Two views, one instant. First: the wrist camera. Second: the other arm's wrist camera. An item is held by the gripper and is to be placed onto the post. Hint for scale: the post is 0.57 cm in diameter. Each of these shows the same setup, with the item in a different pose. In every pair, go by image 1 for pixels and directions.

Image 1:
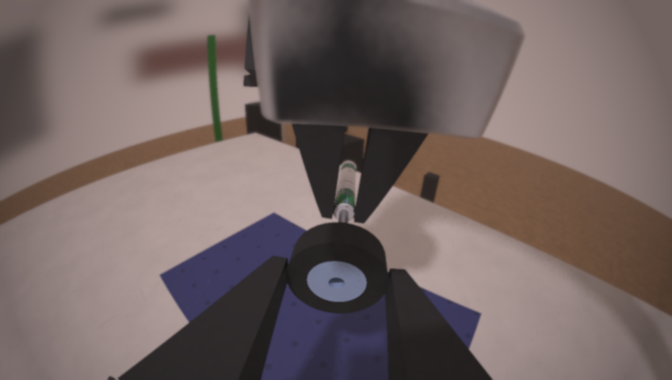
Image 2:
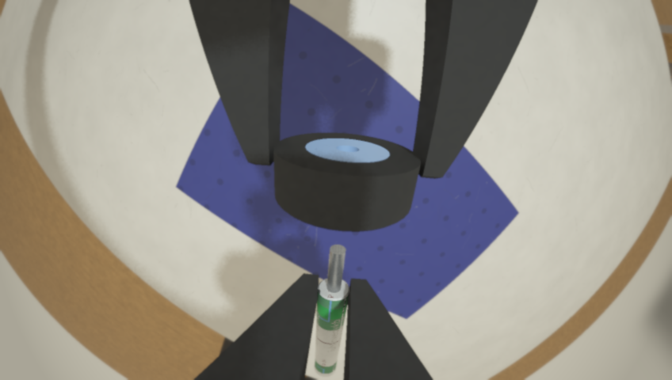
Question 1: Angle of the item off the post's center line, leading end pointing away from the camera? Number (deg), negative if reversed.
0

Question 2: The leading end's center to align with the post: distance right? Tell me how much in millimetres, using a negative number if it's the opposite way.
0
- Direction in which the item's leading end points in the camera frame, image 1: [0.08, -0.43, 0.90]

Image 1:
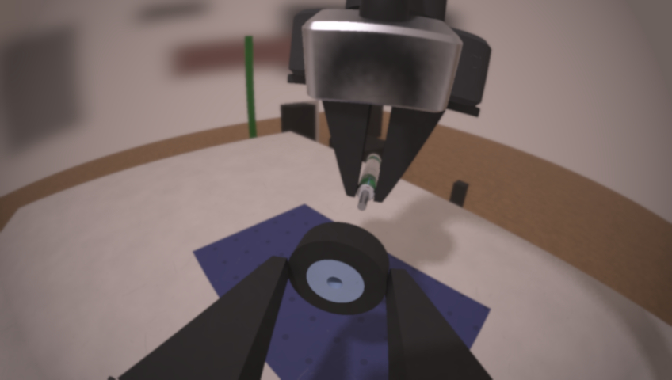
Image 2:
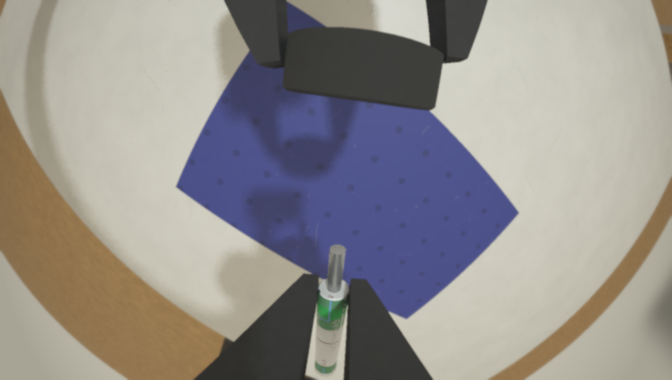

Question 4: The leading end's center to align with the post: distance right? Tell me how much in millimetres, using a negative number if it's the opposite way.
2
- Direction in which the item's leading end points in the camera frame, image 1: [0.25, -0.39, 0.88]

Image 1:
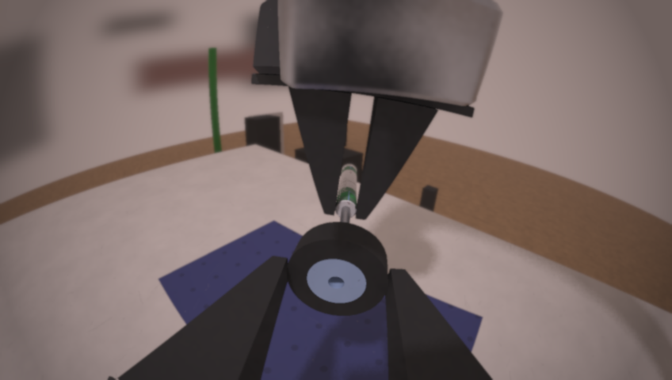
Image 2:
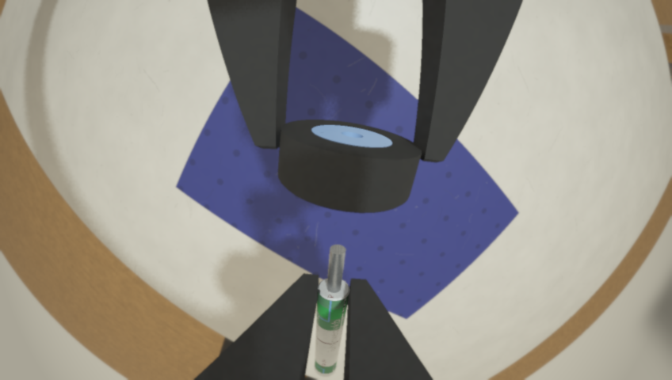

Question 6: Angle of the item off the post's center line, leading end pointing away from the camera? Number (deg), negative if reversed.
1

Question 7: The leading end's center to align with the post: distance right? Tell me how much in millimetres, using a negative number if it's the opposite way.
0
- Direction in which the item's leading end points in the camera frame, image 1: [0.14, -0.36, 0.92]

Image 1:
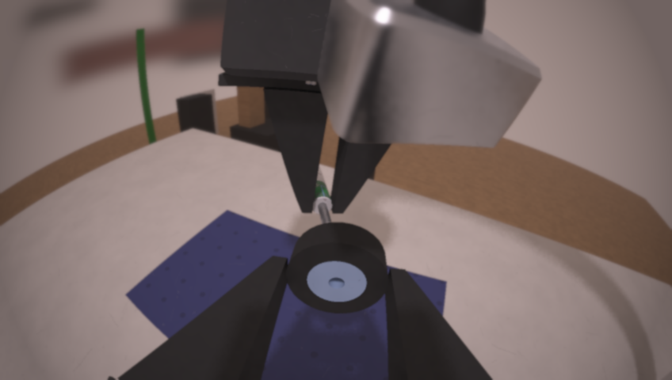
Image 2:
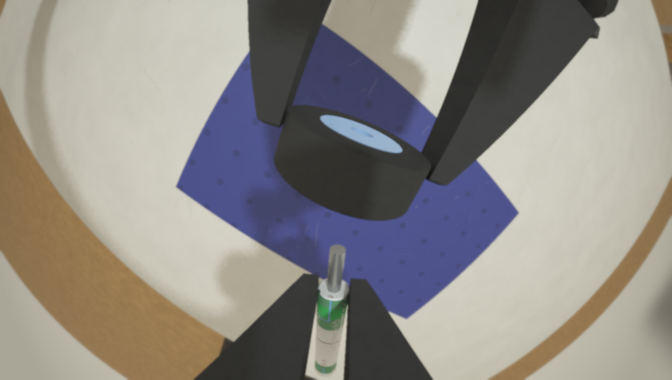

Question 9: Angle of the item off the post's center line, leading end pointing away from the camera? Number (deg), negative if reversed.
7

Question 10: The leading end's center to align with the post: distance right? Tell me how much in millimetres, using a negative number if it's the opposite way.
-1
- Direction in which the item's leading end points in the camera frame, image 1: [0.08, -0.43, 0.90]
